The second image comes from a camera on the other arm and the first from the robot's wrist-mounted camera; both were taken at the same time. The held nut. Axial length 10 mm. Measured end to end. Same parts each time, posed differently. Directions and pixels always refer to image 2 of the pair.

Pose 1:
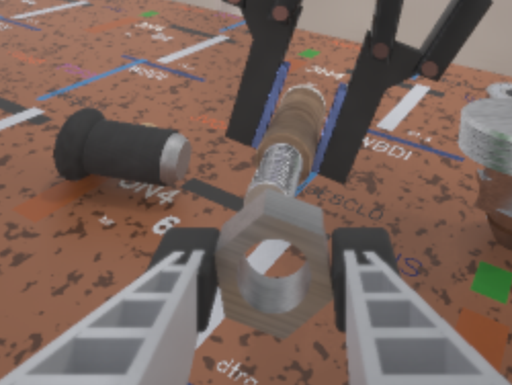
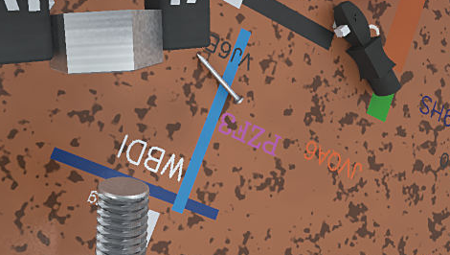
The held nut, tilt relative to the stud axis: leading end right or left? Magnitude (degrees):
Right, 6 degrees
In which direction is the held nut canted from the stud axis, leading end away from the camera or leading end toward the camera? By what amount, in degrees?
Away, 4 degrees
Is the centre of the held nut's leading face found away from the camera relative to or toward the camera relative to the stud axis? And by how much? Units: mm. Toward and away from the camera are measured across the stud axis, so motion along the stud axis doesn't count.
Toward, 8.6 mm
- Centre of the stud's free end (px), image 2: (123, 185)
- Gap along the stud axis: 27.2 mm

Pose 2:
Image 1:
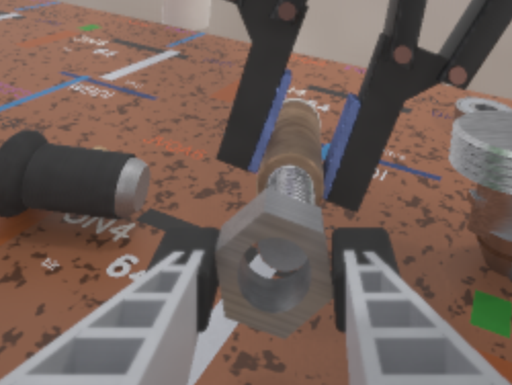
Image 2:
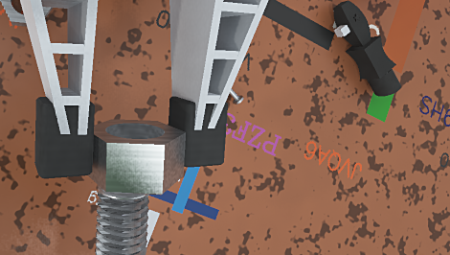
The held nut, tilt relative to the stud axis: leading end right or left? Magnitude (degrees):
Right, 1 degree
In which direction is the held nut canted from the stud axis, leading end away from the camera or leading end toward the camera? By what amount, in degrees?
Away, 2 degrees
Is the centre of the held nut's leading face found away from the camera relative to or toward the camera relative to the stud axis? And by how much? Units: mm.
Toward, 0.5 mm
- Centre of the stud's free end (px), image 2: (123, 185)
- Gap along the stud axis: 2.8 mm

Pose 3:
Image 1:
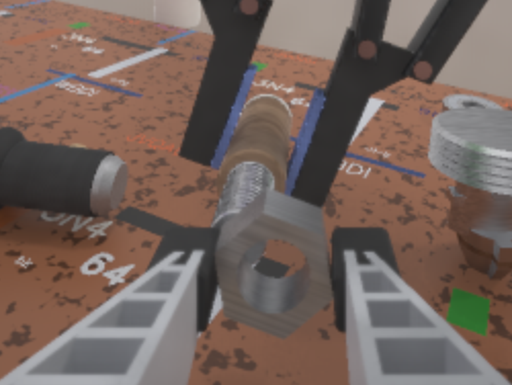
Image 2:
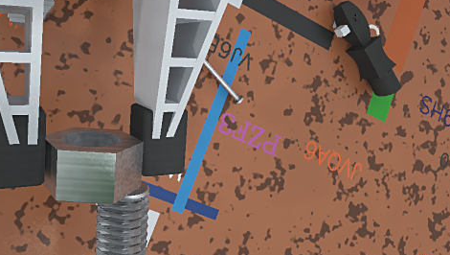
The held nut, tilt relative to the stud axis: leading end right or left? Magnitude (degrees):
0 degrees
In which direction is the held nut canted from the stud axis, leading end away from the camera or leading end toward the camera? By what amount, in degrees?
0 degrees
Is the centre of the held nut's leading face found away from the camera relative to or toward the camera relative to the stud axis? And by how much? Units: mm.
Toward, 2.1 mm
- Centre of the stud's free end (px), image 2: (123, 185)
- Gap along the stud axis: 0.9 mm
